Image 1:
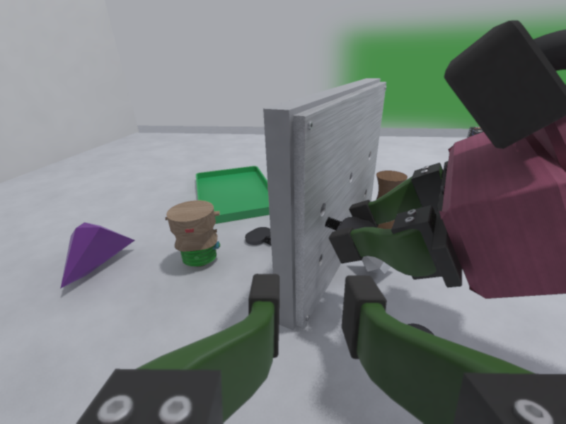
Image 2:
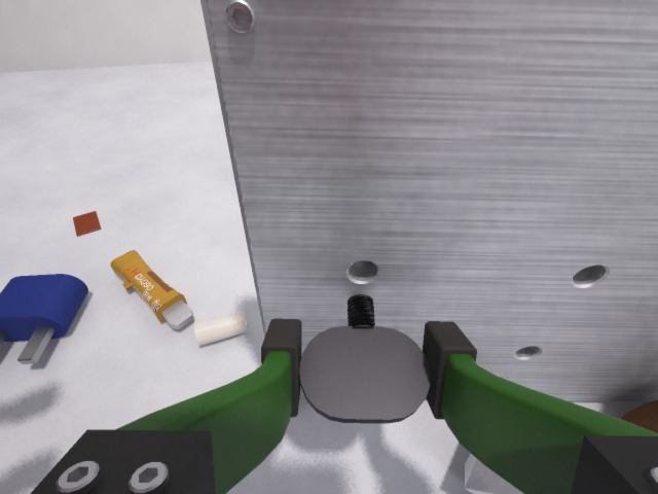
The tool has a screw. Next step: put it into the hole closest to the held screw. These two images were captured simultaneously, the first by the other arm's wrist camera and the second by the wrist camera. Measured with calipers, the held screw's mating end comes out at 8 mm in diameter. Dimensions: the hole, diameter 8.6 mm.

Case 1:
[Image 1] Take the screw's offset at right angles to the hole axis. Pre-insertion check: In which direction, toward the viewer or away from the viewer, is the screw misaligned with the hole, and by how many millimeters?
Away from the viewer, 4.1 mm

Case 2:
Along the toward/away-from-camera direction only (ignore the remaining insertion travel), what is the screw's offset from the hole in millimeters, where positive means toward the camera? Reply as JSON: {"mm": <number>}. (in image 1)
{"mm": -4.1}

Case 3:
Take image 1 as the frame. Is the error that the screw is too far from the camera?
Yes

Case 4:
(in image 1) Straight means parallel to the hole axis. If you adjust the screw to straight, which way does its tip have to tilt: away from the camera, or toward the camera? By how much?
Away from the camera, 4 degrees

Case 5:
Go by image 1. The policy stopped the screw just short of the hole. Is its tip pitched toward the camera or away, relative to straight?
Its tip is pitched toward the camera.

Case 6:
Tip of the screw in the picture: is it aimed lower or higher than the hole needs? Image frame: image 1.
higher

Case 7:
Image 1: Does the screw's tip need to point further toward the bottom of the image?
Yes

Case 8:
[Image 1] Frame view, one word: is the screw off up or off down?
down

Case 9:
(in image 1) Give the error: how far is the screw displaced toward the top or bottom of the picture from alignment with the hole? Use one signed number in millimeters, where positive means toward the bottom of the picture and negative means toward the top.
+7.7 mm

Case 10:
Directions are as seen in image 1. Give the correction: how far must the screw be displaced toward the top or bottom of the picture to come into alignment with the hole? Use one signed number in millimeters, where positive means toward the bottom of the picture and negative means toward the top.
-7.7 mm
